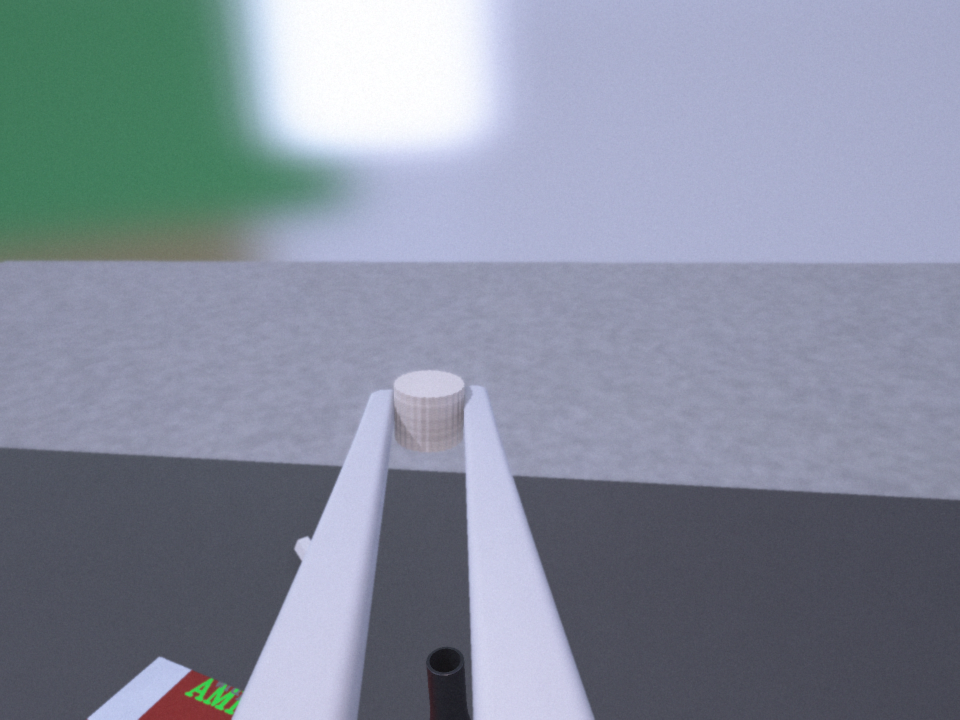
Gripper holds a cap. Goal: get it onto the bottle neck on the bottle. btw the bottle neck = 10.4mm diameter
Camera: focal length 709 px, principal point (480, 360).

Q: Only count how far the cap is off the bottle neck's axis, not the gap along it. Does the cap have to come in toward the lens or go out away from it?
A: out
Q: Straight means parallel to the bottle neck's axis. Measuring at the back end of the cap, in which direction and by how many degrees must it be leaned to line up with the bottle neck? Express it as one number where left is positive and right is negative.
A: +4°
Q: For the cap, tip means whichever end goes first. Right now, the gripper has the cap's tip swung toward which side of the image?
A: Left
